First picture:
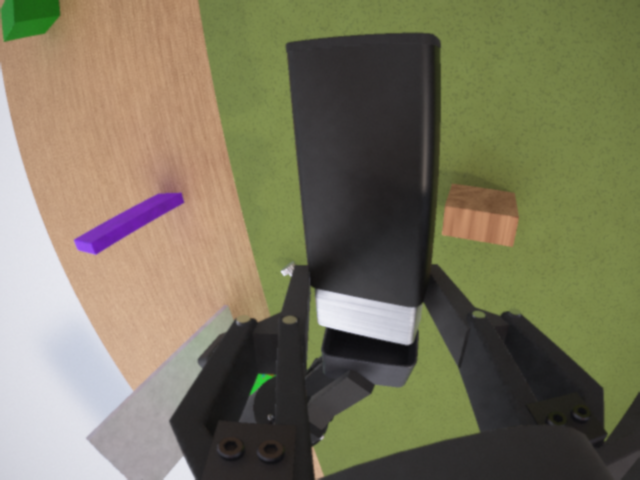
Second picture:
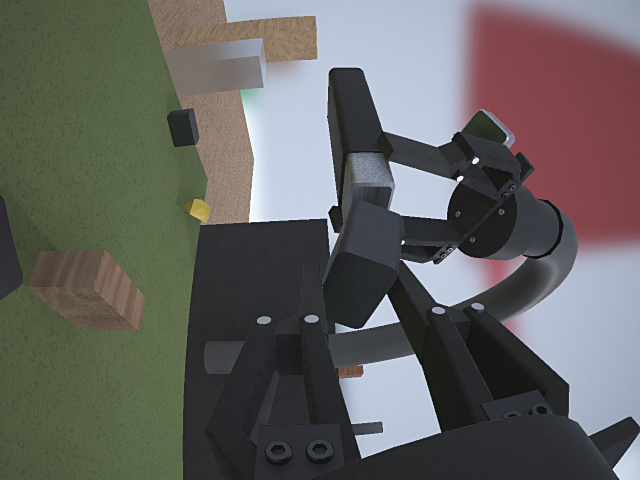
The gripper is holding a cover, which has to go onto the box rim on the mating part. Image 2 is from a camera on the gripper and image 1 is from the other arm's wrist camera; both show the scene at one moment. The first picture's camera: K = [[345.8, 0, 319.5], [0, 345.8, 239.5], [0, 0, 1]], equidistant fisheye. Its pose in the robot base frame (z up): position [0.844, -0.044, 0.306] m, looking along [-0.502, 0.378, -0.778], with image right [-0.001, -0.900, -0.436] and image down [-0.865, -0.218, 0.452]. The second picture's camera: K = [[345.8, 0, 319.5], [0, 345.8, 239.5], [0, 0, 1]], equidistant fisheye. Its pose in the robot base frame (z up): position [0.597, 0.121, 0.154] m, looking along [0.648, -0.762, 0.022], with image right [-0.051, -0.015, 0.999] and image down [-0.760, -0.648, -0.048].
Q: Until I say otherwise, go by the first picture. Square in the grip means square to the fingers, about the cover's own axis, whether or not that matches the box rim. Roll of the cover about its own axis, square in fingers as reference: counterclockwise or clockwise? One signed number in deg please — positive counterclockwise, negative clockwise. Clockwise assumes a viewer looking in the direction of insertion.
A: -13
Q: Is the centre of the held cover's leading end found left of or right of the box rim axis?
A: right
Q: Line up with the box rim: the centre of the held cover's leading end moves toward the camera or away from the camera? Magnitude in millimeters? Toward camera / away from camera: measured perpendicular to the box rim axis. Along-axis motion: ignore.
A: toward, 5.3 mm
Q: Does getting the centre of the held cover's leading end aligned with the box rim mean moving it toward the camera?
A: yes
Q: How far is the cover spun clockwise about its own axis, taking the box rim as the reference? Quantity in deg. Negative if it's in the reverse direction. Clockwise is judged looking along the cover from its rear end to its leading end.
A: +12
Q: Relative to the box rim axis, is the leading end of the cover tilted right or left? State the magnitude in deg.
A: right, 4°
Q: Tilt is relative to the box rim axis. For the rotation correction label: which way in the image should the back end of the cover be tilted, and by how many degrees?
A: Right, 4°
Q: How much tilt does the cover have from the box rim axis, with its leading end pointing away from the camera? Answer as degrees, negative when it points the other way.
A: -19
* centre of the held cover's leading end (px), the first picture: [371, 340]
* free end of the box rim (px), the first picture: [369, 319]
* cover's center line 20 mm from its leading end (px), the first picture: [368, 355]
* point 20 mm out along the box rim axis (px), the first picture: [368, 347]
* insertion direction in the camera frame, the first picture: [-0.07, -0.88, -0.47]
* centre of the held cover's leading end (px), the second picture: [363, 243]
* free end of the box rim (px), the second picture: [368, 213]
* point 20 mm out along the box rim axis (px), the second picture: [373, 243]
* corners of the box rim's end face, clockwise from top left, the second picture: [351, 182], [396, 182], [381, 239], [344, 240]
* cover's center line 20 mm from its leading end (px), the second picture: [356, 272]
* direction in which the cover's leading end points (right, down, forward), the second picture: [0.24, -0.68, 0.69]
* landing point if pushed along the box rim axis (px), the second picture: [358, 213]
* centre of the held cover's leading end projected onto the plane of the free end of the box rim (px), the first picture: [372, 312]
